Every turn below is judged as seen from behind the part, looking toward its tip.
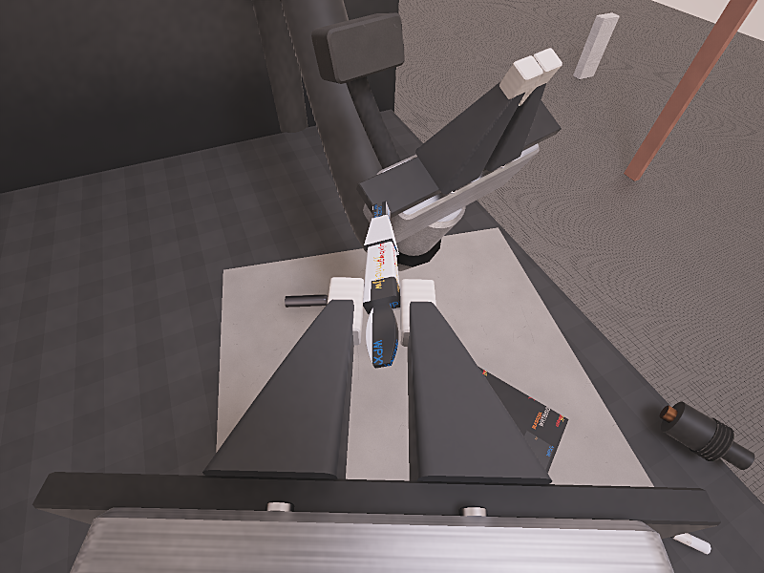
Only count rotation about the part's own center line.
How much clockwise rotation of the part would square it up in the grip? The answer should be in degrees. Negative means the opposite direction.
19
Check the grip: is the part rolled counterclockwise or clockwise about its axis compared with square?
counterclockwise
